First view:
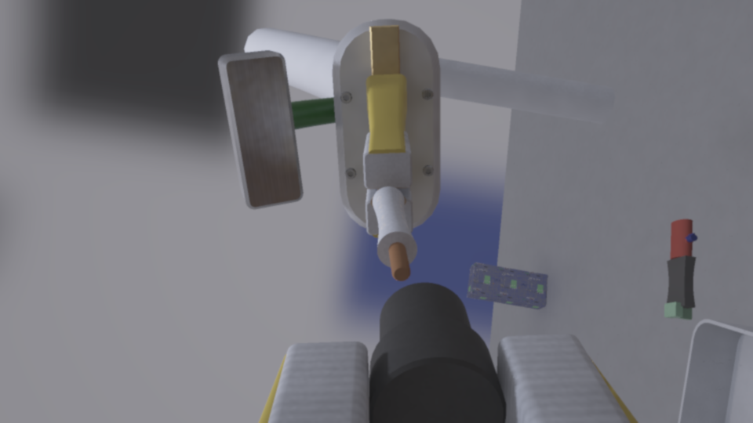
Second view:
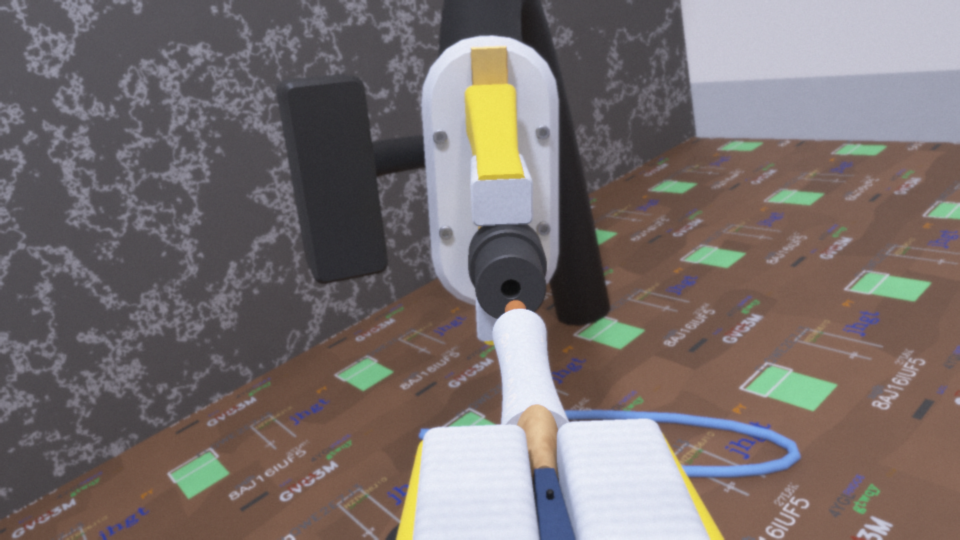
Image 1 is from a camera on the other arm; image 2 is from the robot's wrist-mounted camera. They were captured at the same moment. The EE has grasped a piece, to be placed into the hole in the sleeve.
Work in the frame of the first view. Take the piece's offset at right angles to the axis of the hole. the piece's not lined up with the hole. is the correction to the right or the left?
to the right

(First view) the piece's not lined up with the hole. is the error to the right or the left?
to the left

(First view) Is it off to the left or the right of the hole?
left

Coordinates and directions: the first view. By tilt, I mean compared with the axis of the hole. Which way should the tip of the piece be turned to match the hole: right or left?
Left
